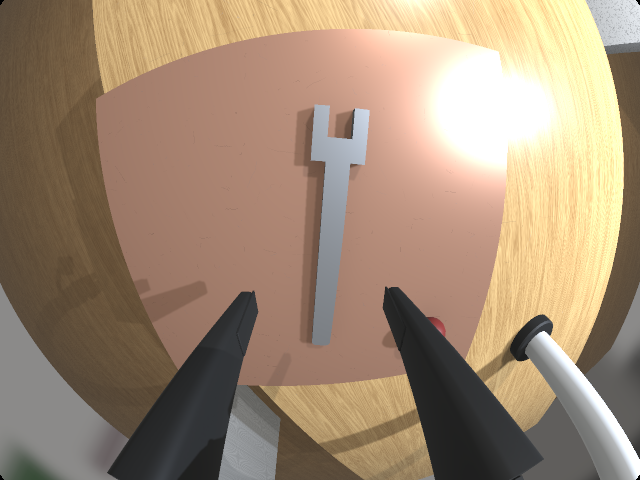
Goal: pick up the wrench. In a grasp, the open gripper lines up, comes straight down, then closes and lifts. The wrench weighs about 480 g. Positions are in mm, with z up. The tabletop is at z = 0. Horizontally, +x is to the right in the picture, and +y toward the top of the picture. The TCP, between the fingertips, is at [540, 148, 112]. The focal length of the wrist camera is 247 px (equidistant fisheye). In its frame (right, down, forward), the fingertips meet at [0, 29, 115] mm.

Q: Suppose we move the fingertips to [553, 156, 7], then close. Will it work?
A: Yes.

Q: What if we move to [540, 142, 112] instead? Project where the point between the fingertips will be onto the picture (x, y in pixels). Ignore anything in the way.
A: [320, 310]

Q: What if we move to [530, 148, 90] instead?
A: [301, 277]
